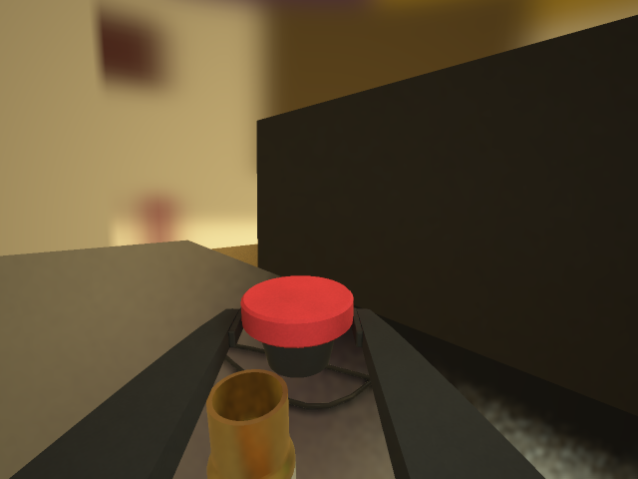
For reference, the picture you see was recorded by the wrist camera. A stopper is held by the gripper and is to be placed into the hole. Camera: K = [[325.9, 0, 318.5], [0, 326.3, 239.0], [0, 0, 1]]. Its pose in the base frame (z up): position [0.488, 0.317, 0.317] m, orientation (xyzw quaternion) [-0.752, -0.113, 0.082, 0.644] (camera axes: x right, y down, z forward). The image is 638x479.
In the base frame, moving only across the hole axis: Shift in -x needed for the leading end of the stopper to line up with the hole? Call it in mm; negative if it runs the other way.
+25

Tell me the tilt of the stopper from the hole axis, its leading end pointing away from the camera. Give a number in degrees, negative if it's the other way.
0

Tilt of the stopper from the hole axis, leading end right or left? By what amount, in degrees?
0°

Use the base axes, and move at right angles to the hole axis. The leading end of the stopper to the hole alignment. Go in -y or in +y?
+y

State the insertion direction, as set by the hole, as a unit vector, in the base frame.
[0.00, 0.09, -1.00]

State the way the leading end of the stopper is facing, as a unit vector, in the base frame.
[0.00, 0.09, -1.00]

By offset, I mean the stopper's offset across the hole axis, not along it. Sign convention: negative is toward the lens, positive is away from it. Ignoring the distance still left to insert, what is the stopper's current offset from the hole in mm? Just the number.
-12

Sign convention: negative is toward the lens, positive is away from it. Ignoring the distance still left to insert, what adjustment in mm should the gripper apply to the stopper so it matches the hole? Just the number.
12

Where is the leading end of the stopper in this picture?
[298, 357]

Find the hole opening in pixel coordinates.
[248, 394]

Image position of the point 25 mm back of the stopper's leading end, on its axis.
[297, 300]

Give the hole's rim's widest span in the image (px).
72 px

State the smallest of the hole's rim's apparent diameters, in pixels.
47 px

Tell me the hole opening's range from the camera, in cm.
16.5 cm

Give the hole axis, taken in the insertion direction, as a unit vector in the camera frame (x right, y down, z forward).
[0.00, 0.97, 0.24]

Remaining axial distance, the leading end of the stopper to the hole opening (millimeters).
24 mm

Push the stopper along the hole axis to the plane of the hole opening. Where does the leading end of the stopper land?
[299, 408]

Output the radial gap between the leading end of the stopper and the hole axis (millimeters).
25 mm
